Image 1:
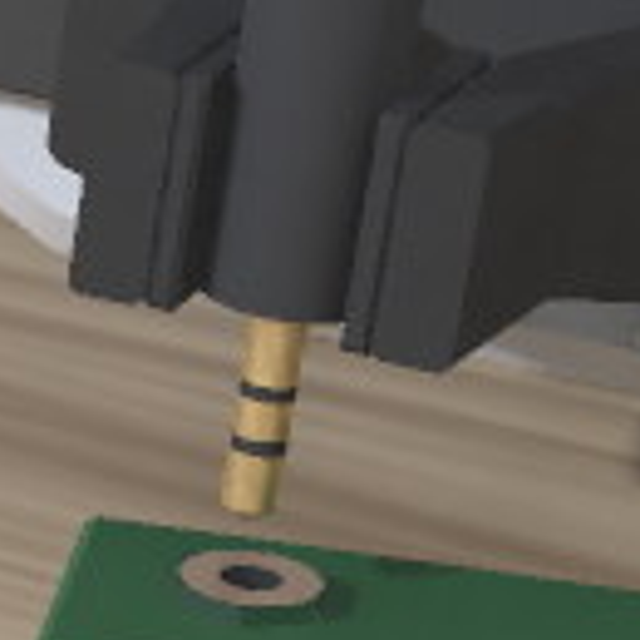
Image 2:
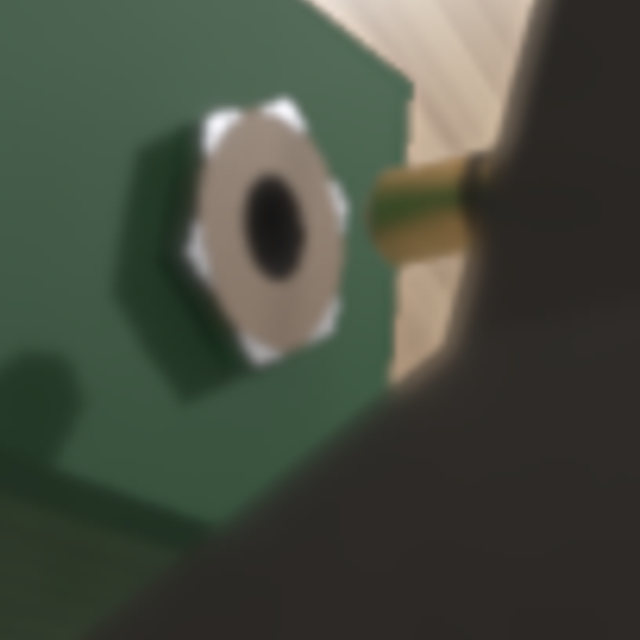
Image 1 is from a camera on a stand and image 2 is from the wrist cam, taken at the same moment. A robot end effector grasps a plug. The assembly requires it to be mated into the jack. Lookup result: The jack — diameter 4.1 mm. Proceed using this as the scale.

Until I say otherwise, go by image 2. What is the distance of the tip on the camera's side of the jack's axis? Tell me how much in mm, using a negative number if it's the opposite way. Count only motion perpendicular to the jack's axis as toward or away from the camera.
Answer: 0
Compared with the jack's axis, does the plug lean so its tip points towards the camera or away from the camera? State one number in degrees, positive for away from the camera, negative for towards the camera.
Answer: 3
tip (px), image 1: x=247, y=511
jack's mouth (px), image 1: x=251, y=578
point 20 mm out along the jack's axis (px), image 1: x=288, y=275
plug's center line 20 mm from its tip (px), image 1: x=299, y=203
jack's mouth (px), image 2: x=273, y=227
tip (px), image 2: x=384, y=221
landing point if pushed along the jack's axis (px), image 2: x=284, y=244
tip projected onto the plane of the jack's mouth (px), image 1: x=239, y=574
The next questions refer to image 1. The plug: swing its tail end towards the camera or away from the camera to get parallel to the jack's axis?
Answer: towards
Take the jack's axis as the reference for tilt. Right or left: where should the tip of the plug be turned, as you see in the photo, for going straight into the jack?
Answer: right
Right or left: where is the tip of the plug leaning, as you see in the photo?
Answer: left
